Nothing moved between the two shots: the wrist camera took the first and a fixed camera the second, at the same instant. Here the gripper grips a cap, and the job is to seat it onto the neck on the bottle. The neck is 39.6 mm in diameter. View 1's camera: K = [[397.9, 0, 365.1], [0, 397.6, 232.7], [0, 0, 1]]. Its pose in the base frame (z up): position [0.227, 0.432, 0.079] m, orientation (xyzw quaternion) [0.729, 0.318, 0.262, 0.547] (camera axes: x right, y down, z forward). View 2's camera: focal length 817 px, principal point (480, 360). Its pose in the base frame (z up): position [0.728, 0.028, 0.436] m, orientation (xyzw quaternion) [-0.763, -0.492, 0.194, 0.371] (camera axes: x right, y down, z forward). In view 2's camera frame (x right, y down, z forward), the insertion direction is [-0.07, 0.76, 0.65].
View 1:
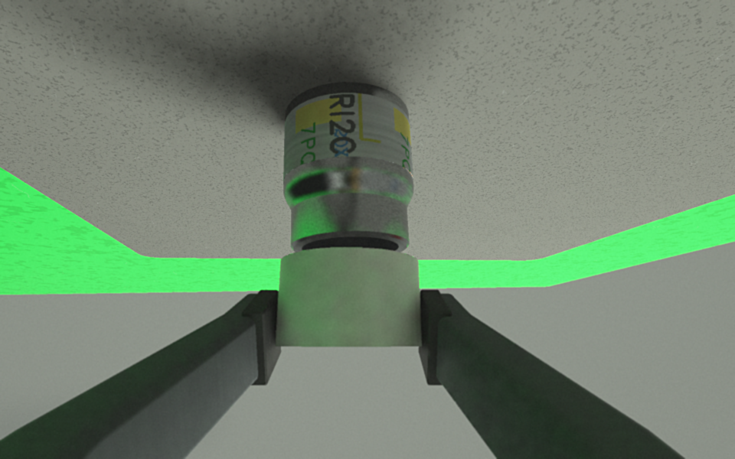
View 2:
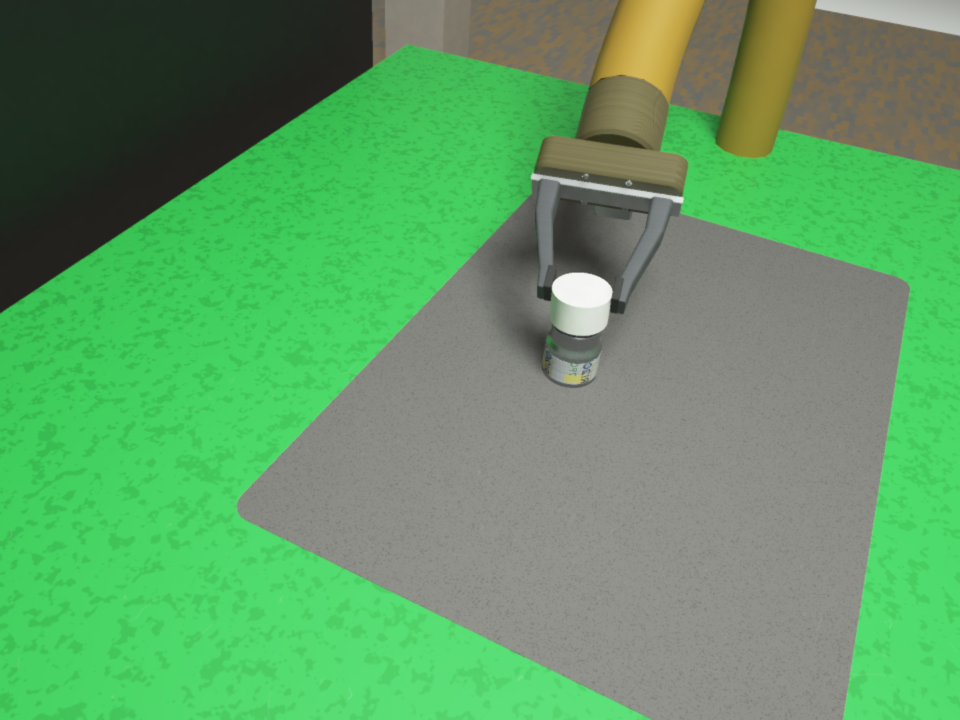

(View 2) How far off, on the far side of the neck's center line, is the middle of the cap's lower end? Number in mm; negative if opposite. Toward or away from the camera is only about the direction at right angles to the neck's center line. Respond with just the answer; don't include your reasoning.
0.1

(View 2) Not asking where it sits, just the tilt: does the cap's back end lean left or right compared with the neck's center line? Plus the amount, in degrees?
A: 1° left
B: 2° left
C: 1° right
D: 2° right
B

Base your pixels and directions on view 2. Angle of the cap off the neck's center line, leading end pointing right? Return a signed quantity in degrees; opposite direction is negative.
2

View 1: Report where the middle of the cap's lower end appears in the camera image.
(349, 262)

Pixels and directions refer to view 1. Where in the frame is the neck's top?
(350, 249)

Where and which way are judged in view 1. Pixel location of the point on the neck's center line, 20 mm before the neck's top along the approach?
(351, 309)

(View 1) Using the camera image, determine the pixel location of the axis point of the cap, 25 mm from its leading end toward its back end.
(349, 340)

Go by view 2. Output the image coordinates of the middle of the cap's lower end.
(578, 317)

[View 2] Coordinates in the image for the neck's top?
(577, 322)

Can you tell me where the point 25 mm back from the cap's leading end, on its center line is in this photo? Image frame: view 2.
(582, 291)

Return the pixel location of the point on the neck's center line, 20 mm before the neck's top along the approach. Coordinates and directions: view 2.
(581, 302)

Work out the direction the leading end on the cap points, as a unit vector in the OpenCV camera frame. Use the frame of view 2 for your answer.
[-0.04, 0.76, 0.64]

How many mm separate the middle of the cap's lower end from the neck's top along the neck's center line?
4.7 mm

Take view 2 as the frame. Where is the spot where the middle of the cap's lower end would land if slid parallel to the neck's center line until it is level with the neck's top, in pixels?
(577, 322)

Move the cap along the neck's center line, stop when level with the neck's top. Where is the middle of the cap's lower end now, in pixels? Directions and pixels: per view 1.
(349, 249)
